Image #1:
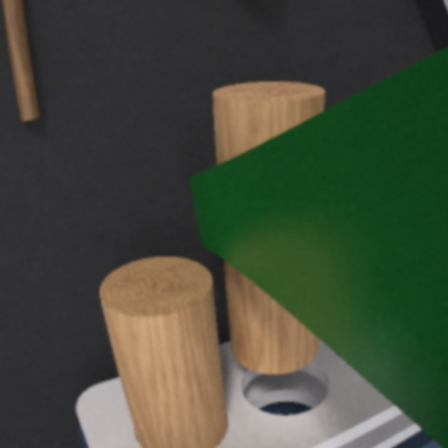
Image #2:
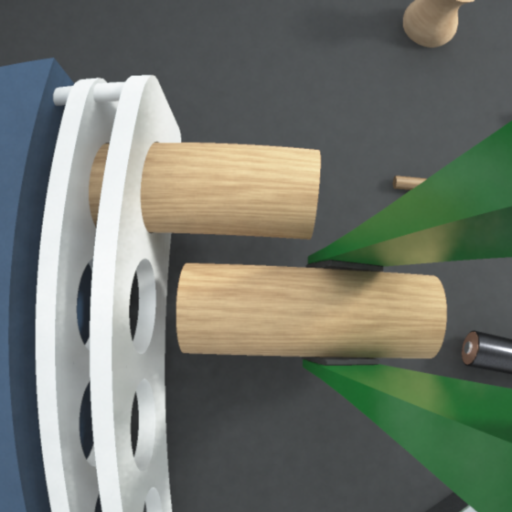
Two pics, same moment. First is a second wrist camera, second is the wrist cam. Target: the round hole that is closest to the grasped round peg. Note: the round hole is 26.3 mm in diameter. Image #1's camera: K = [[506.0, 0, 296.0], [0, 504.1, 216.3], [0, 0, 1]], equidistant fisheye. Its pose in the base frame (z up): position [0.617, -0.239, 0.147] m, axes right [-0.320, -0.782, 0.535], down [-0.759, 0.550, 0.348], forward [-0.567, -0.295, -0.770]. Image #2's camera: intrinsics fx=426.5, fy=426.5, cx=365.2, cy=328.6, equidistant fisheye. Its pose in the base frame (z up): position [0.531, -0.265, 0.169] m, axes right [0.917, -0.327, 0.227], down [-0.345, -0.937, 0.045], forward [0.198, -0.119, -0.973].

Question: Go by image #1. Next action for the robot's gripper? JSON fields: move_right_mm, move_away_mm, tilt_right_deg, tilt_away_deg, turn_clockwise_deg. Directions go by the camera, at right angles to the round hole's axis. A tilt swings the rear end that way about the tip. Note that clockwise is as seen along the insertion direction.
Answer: {"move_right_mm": 2.8, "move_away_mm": -4.9, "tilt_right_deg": 0, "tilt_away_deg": 0, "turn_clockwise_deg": 0}
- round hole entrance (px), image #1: (285, 383)
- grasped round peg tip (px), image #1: (275, 345)
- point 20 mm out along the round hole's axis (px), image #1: (284, 331)
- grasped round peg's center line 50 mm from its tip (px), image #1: (270, 184)
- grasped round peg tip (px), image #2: (185, 308)
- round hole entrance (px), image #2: (143, 306)
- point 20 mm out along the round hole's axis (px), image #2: (213, 308)
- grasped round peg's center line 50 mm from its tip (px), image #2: (356, 314)
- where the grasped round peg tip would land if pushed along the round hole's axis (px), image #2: (149, 306)
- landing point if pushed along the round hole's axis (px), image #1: (275, 373)
